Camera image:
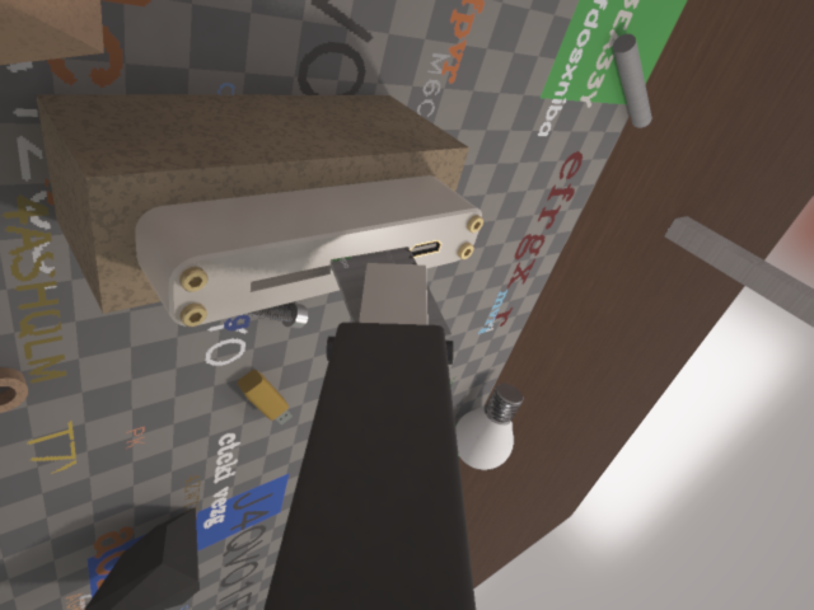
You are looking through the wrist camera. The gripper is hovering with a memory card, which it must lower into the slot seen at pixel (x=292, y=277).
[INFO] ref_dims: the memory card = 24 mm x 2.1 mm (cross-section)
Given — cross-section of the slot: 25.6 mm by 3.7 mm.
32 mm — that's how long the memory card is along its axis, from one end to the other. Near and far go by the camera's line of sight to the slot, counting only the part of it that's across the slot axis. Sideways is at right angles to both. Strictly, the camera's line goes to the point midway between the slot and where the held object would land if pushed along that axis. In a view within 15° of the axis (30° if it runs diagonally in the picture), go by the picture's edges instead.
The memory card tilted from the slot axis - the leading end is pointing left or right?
right
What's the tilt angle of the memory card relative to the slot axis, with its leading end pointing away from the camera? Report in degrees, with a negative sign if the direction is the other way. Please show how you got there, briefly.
If it were straight, the memory card would be seen about 51° from end-on
It's seen about 54° from end-on
Its tail end leans 54 - 51 = 3° farther from the camera, so its leading end points closer to the camera
Answer: -3
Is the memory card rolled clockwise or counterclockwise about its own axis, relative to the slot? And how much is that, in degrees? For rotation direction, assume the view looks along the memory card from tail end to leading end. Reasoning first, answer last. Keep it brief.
Across its leading end, its midline runs from (329, 261) to (407, 248)
Matched to the slot, that would run from (331, 256) to (405, 252)
So it's rolled about 10° counterclockwise
Answer: counterclockwise, 10°
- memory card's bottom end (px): (369, 254)
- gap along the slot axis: 7.1 mm
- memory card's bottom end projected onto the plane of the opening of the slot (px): (356, 241)
